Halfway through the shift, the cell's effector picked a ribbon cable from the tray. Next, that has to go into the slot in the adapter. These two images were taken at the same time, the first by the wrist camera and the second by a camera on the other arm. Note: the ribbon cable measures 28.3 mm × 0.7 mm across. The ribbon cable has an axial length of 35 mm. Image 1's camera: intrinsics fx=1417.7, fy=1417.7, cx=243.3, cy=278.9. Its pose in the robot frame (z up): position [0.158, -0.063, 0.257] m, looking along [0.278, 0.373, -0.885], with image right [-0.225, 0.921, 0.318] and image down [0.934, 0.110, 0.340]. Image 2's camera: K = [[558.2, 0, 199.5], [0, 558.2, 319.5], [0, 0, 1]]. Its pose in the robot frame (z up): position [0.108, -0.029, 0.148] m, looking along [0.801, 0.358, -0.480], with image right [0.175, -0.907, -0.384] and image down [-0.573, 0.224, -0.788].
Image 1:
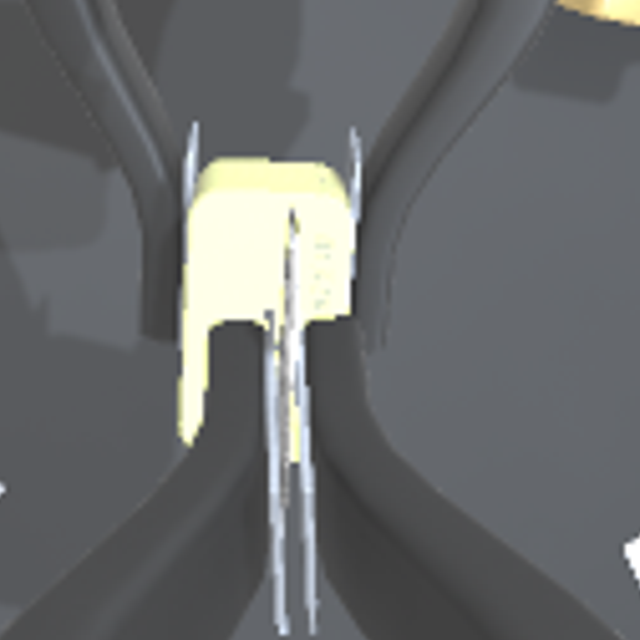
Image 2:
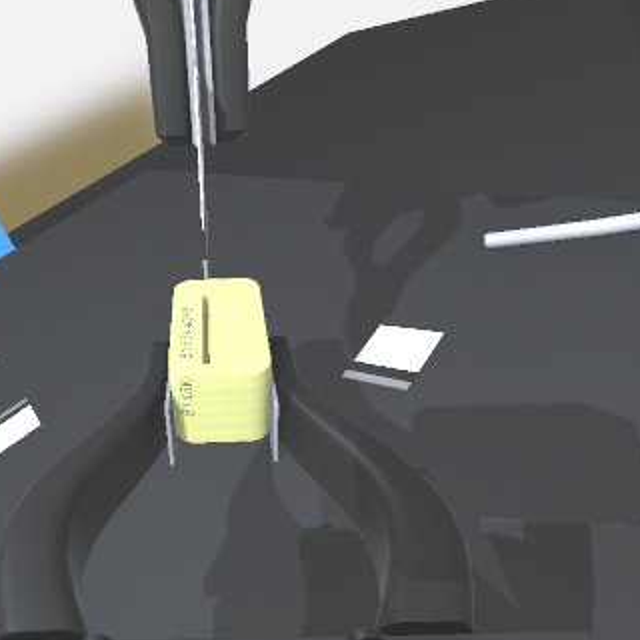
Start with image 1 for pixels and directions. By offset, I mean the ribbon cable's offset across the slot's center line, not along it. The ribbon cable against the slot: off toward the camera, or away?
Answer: toward the camera

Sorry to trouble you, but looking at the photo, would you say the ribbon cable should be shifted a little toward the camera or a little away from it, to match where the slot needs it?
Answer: away

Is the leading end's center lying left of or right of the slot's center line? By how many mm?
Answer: left, 0.2 mm

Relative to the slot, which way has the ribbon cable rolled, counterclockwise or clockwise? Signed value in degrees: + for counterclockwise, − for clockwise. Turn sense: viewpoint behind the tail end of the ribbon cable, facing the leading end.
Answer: 0

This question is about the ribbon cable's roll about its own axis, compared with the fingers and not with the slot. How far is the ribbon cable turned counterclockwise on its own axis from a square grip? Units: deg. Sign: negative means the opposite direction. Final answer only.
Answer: -6
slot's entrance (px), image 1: (286, 318)
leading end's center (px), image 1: (284, 316)
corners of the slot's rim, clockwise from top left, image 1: (287, 221), (297, 221), (284, 412), (275, 411)
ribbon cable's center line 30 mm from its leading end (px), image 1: (288, 405)
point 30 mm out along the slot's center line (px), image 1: (289, 392)
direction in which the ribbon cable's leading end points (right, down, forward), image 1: [0.01, -0.28, 0.96]
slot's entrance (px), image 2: (206, 325)
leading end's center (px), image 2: (205, 243)
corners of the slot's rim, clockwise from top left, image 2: (203, 294), (208, 294), (209, 362), (203, 363)
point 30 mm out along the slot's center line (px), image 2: (199, 214)
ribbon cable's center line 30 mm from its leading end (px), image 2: (197, 90)
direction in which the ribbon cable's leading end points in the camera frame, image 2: [0.05, 0.82, 0.57]
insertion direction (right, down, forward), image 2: [0.05, 0.82, 0.57]
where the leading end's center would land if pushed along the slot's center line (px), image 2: (210, 348)
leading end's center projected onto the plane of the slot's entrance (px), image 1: (282, 257)

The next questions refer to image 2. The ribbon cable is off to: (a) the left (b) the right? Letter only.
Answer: b

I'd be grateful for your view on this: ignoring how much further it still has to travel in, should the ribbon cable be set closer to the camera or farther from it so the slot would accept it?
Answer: farther

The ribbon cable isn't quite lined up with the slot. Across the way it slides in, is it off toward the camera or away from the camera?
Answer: toward
